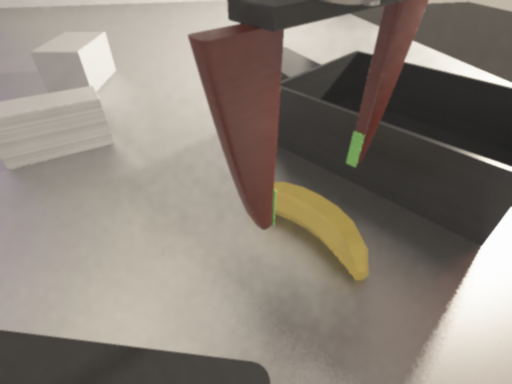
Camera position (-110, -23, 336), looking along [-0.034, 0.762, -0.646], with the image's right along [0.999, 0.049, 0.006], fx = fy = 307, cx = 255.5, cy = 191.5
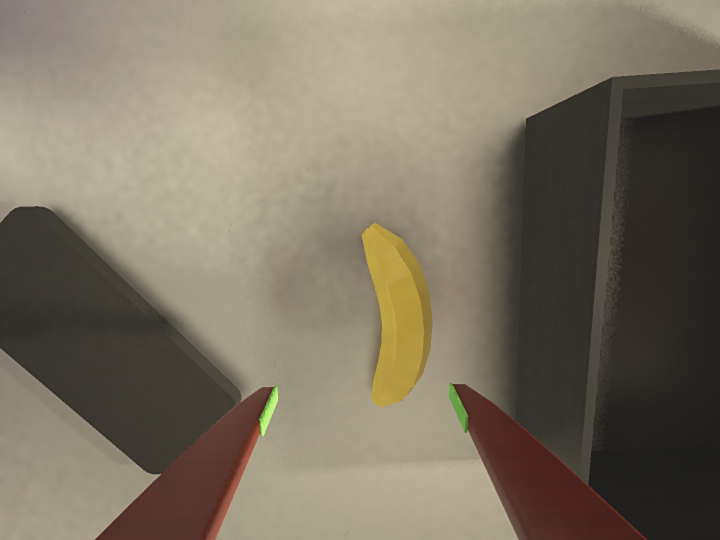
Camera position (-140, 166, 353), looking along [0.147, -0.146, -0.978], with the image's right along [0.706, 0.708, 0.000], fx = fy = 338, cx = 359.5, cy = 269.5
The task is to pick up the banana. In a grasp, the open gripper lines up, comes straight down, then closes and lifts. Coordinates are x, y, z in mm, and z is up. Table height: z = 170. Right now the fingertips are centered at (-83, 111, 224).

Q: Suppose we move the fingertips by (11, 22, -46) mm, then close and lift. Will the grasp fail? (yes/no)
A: no

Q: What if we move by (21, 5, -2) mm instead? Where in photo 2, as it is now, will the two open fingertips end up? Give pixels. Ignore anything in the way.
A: (321, 412) and (487, 410)

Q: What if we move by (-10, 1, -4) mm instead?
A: (263, 370) and (432, 367)

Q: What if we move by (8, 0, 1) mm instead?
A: (291, 406) and (463, 404)

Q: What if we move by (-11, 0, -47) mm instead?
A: (283, 331) and (413, 329)

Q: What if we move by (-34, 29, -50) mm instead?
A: (288, 266) and (422, 264)

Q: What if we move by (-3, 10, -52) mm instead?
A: (307, 326) and (434, 324)

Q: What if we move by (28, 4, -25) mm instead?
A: (335, 395) and (478, 393)
